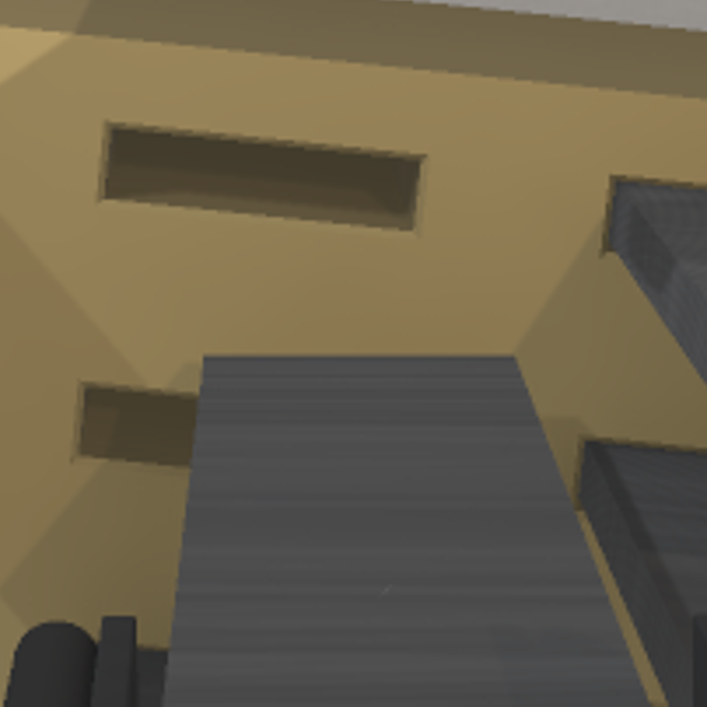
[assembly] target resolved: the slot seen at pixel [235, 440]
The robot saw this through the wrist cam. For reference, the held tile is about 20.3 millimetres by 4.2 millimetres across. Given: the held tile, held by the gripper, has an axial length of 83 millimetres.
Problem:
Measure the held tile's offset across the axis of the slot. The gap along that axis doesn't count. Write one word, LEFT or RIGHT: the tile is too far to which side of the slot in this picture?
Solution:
RIGHT
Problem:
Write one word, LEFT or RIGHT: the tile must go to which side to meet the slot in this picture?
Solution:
LEFT
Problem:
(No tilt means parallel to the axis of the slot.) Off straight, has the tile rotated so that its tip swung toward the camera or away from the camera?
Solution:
Away from the camera
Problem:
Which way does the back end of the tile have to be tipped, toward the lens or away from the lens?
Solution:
Away from the lens
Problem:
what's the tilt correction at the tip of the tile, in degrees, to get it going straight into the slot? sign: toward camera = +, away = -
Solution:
+2°
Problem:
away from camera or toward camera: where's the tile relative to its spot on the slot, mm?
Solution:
toward camera, 4.4 mm
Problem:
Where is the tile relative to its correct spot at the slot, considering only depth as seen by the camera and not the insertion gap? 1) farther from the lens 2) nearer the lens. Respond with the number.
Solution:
2
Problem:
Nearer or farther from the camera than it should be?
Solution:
nearer
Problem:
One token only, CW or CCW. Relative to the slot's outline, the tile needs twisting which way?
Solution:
CW
